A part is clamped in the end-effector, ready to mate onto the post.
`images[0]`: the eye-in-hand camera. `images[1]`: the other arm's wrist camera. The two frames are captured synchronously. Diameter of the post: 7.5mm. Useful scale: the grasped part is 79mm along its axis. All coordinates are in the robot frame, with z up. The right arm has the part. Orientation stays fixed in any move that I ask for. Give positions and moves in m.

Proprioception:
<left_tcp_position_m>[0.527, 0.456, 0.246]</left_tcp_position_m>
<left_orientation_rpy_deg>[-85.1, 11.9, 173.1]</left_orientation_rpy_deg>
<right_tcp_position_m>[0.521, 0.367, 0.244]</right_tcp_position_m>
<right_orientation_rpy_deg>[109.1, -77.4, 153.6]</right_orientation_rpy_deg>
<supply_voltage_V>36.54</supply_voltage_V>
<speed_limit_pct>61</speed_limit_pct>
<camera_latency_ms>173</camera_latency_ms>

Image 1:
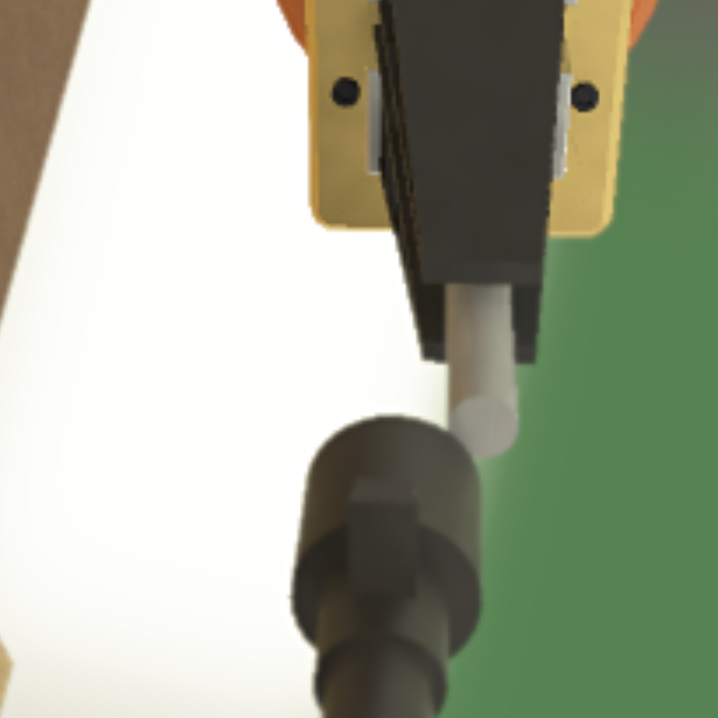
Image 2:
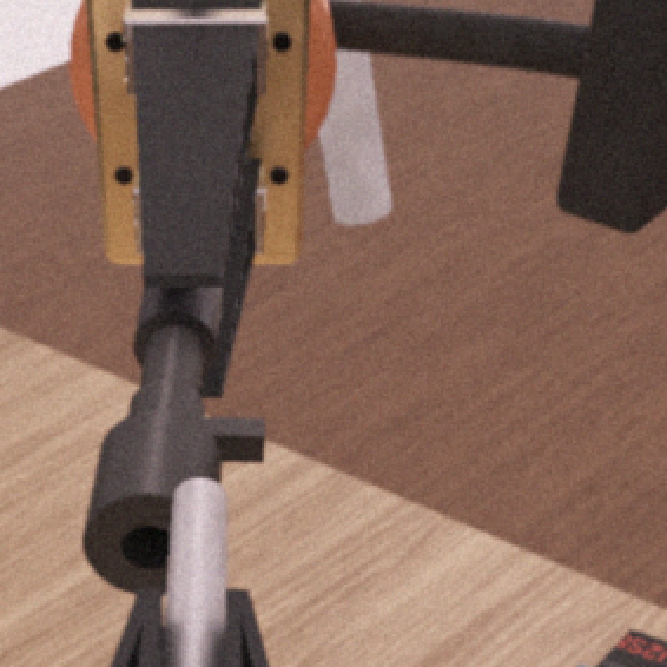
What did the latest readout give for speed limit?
61%
